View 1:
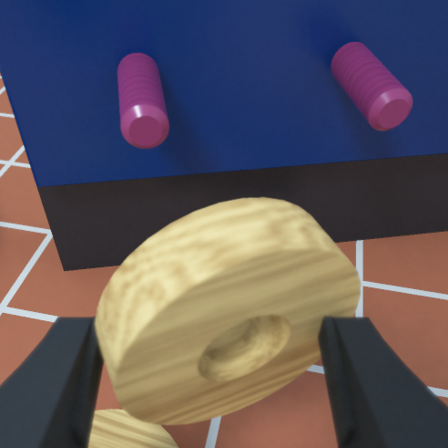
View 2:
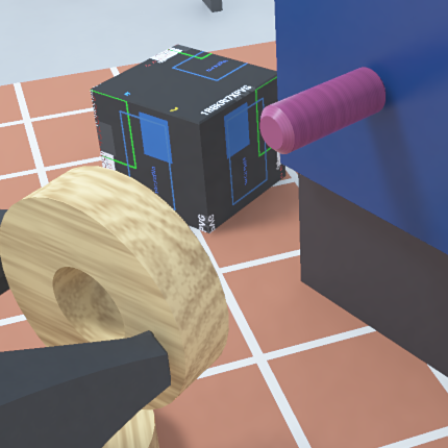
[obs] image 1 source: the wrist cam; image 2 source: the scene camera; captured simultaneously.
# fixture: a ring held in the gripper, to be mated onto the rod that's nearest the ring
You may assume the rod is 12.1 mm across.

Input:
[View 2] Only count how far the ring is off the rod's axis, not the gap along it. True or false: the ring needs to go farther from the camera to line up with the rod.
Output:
True

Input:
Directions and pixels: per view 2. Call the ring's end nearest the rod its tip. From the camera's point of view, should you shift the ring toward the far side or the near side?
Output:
The far side

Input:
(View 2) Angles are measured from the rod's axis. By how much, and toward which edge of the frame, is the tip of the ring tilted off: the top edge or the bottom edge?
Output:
9° toward the top edge

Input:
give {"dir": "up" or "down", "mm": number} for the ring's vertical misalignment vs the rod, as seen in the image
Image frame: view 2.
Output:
{"dir": "down", "mm": 15}

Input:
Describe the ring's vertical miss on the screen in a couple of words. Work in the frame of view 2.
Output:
Too far down

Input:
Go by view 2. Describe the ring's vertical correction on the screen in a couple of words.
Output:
Move it up

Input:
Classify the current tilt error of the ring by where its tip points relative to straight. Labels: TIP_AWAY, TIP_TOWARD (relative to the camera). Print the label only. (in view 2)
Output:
TIP_AWAY

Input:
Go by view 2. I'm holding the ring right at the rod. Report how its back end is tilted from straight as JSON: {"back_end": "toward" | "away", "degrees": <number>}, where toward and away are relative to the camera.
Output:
{"back_end": "toward", "degrees": 11}

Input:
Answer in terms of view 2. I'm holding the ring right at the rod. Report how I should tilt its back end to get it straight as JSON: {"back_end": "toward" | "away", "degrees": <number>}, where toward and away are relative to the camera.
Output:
{"back_end": "away", "degrees": 11}
